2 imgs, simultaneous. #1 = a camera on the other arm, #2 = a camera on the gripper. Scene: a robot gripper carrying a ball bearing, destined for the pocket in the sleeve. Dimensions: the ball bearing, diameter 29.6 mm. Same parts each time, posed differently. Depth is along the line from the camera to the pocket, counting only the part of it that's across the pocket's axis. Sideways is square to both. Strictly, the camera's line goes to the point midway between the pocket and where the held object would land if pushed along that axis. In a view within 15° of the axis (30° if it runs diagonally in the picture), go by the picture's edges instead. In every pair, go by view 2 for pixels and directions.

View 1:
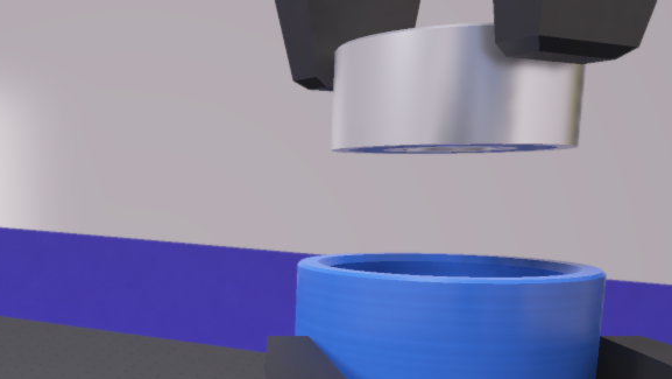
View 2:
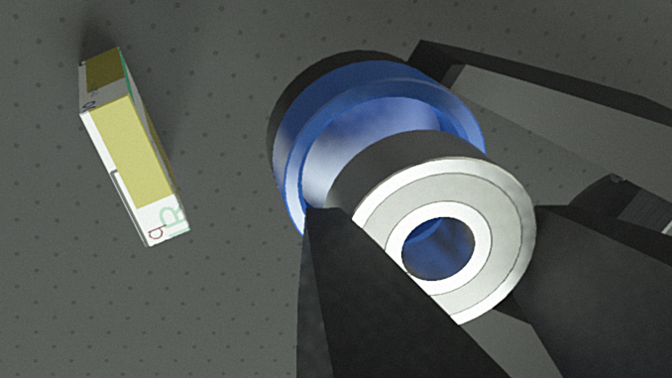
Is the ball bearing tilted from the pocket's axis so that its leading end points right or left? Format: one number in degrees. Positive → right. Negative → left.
0
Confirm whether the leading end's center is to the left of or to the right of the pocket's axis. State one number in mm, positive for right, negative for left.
0

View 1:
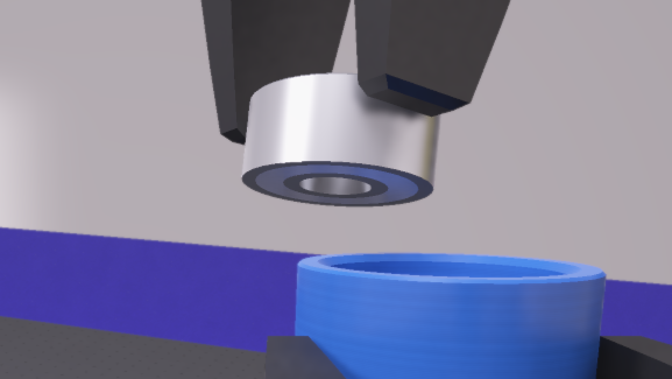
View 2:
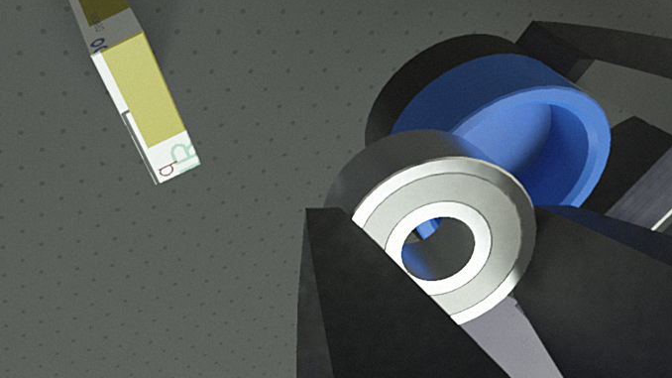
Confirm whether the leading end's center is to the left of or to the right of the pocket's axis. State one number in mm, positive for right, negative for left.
-16

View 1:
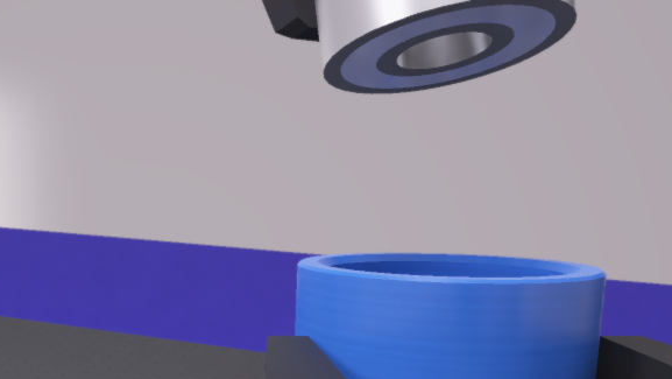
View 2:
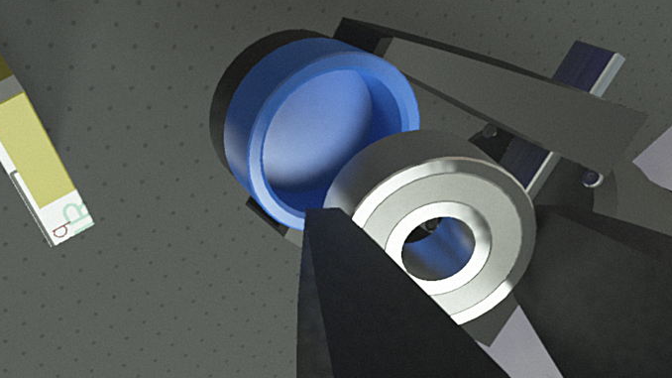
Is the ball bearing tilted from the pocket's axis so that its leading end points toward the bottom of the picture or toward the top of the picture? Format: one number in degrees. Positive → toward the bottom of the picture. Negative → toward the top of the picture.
-8
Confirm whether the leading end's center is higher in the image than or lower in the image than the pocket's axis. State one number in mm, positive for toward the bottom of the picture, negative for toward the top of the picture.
2

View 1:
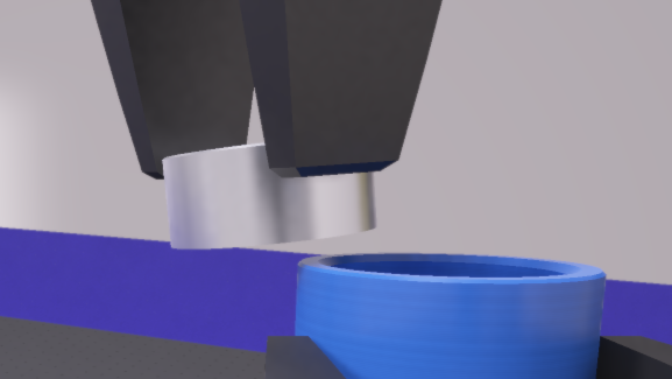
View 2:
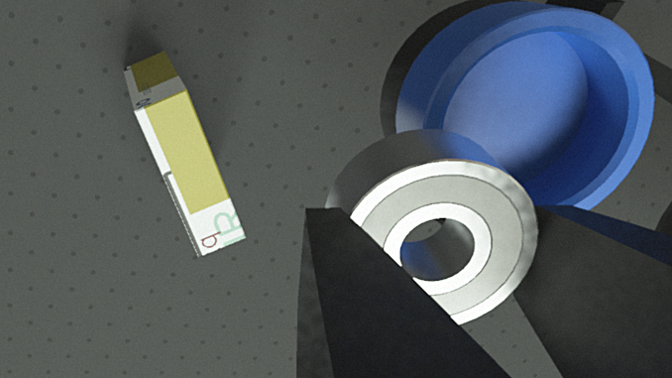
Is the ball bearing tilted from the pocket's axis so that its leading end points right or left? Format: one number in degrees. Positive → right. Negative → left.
3
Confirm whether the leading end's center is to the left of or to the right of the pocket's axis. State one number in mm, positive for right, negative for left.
-20

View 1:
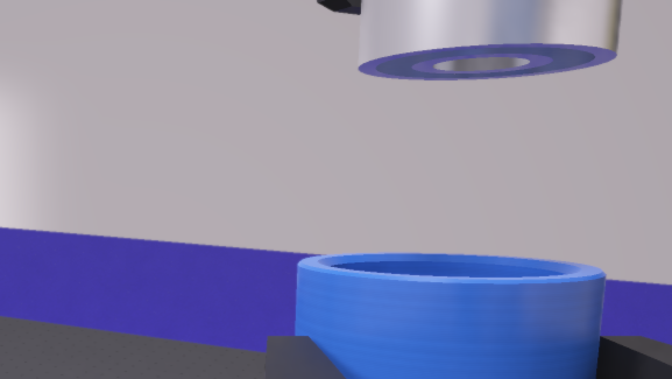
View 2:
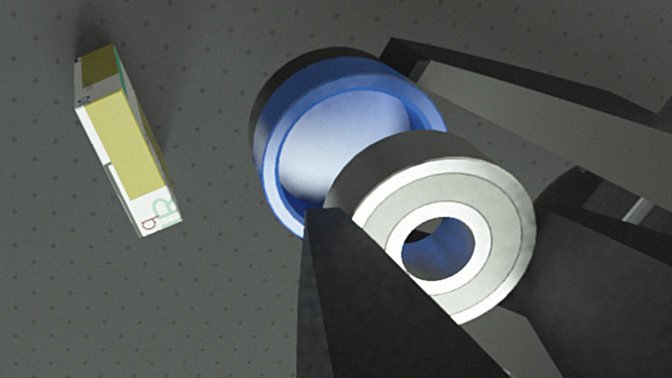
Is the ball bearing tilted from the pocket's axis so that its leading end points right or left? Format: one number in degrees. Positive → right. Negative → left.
0
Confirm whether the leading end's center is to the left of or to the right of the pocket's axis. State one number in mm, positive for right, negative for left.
3

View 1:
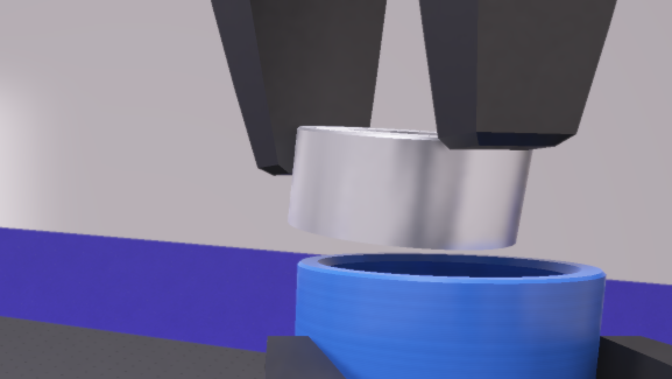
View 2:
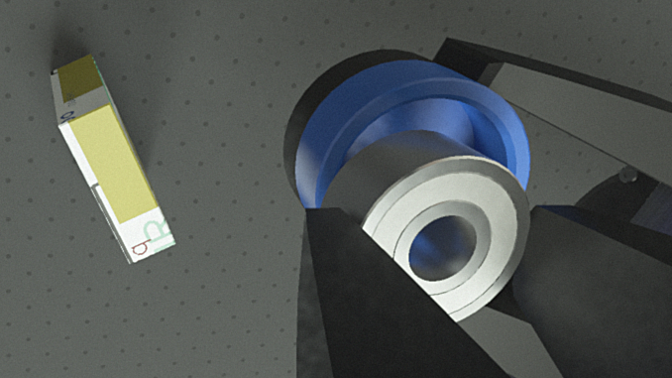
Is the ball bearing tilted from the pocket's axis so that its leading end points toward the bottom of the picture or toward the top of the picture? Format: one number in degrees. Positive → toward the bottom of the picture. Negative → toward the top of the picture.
4
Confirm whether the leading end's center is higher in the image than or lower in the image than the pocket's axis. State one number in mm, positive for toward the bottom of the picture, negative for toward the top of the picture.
6
